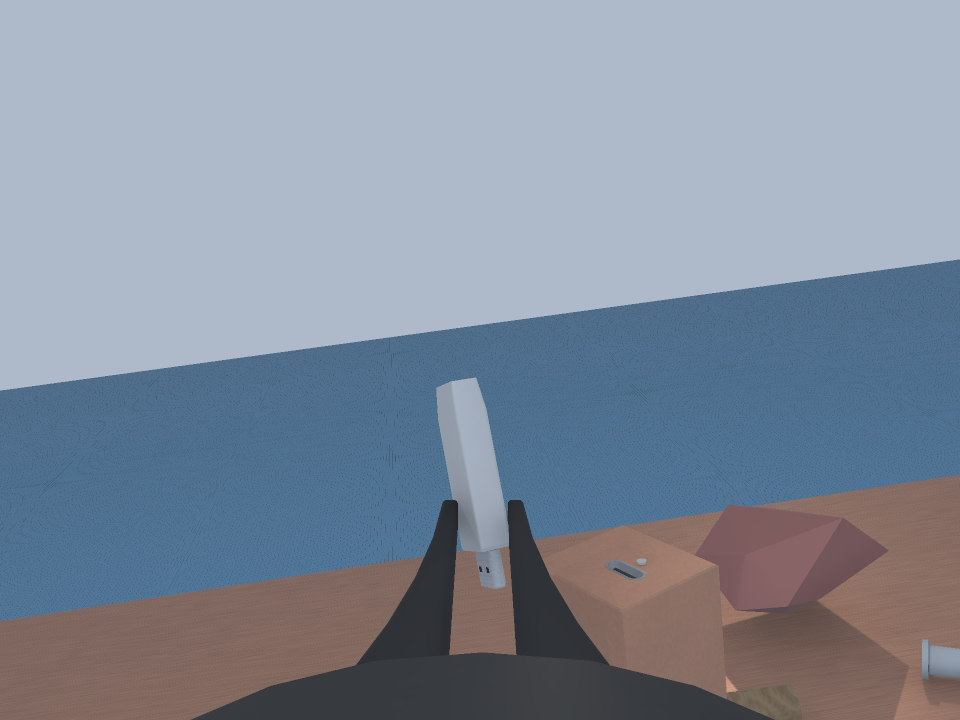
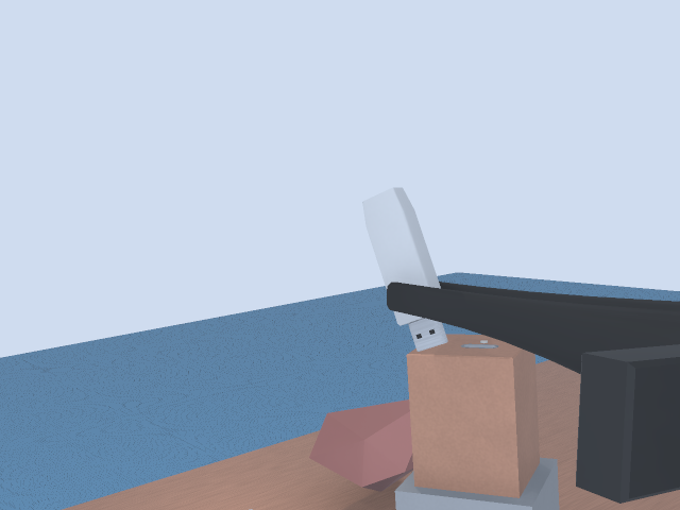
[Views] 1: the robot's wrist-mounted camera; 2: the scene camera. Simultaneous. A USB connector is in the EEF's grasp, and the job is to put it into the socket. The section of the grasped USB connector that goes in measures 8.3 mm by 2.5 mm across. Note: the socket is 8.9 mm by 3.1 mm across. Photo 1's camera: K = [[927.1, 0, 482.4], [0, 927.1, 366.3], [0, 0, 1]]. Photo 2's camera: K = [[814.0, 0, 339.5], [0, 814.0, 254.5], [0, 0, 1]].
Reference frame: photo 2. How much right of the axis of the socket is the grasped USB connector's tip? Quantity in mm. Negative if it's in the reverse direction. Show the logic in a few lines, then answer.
Tip at (432, 347), socket at (479, 346)
Gap along the axis ≈ 6.3 mm
Pushed straight in, it lands at (434, 373)
Its miss has a component of 46.7 px left
Scale that way ≈ 4.1 px/mm
Offset = 46.7 / 4.1 = 11.4 mm
Final answer: -11.4

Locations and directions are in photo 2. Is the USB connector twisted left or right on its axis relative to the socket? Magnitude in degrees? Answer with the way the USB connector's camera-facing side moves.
9 degrees left

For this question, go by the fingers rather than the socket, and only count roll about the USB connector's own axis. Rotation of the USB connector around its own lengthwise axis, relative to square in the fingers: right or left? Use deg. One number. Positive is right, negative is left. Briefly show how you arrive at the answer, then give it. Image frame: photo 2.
Across its tip, its midline runs from (418, 351) to (447, 342)
Square in the fingers, that would run from (422, 350) to (443, 343)
So it's rolled about 21° right
Final answer: 21

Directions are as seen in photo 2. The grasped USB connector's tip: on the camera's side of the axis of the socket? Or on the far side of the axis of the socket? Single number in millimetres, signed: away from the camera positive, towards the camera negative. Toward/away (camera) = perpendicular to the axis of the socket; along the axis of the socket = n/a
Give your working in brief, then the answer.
Photo 2: tip at (432, 347), socket at (479, 346)
Photo 1: tip at (493, 586), socket at (625, 570)
Let g be the gap along the axis, d the offset away from photo 2's camera, and s the offset to the right in photo 2
s ≈ -11.4 mm
In photo 2 it looks 0.1 mm out along the axis: 0.97 g + 0.23 d + 0.01 s = 0.1
In photo 1 it looks -23.7 mm across the axis (right is positive): 0.55 d + 0.84 s = -23.7
Solving: g = 6.3 mm, d = -25.7 mm
Final answer: -25.7

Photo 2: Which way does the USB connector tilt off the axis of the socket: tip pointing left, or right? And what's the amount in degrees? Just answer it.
15 degrees right

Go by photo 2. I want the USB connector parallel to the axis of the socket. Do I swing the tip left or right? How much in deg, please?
15 degrees left

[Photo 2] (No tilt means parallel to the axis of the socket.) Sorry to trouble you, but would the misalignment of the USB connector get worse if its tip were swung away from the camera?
No

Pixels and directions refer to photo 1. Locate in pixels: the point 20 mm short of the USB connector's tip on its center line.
(473, 477)

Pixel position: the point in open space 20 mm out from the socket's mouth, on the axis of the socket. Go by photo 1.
(616, 474)

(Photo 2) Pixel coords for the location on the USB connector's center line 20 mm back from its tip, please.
(405, 265)

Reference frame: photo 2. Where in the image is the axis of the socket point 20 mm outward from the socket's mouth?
(475, 270)

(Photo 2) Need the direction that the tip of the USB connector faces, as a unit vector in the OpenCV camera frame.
[0.30, 0.94, -0.14]

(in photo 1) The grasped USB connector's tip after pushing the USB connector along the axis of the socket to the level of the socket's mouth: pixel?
(497, 617)
